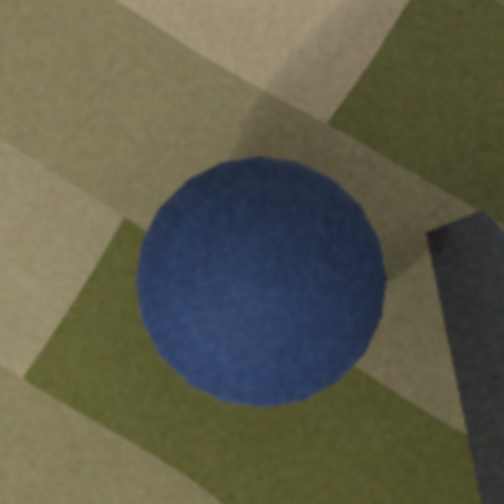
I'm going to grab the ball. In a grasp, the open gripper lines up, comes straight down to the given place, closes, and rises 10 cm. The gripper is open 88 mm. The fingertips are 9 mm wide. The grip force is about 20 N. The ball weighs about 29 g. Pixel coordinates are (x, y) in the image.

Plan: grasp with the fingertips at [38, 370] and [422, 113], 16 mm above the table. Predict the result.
It's held firmly, and lifts cleanly.
